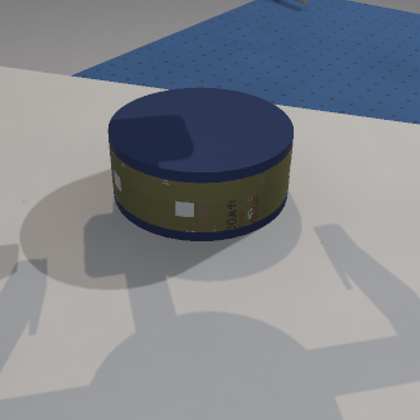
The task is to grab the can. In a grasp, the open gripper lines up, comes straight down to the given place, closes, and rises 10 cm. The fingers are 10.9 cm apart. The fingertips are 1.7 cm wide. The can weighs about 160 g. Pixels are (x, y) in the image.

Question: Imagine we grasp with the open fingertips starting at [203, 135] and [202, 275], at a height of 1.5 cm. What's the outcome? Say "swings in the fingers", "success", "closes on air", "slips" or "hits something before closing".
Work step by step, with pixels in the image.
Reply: Way in: a finger hits the can at [187, 99].
Answer: hits something before closing
